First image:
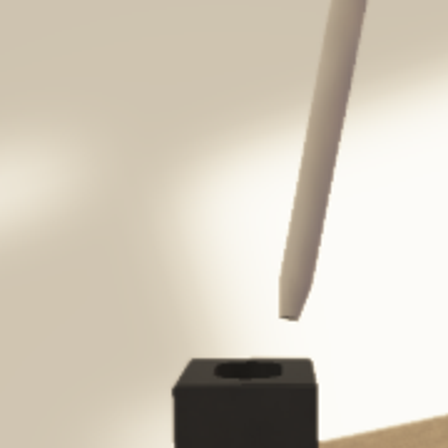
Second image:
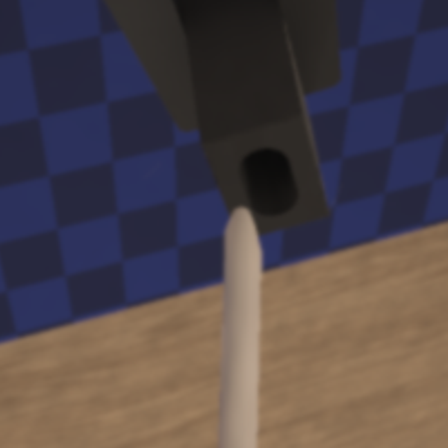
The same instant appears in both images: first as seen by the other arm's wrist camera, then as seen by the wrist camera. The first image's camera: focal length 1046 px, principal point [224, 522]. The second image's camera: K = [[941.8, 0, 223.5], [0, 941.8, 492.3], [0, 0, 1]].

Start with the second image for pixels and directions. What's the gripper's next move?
Swing the held object's tail end 9° to the right and 11° toward the viewer, pivoting on its leading end. Shift the held object 0.5 cm to the right. Then guide it straight in.
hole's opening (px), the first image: [248, 369]
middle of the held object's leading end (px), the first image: [289, 318]
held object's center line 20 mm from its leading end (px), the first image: [322, 141]
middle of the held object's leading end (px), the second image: [244, 218]
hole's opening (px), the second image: [269, 183]
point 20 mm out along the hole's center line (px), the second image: [286, 281]
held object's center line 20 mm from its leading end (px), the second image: [241, 336]
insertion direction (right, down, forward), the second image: [-0.11, -0.88, 0.47]
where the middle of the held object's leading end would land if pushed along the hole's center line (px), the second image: [240, 191]
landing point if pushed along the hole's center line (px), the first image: [288, 369]

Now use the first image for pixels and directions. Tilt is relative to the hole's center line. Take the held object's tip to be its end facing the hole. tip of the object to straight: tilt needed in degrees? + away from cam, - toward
+9°
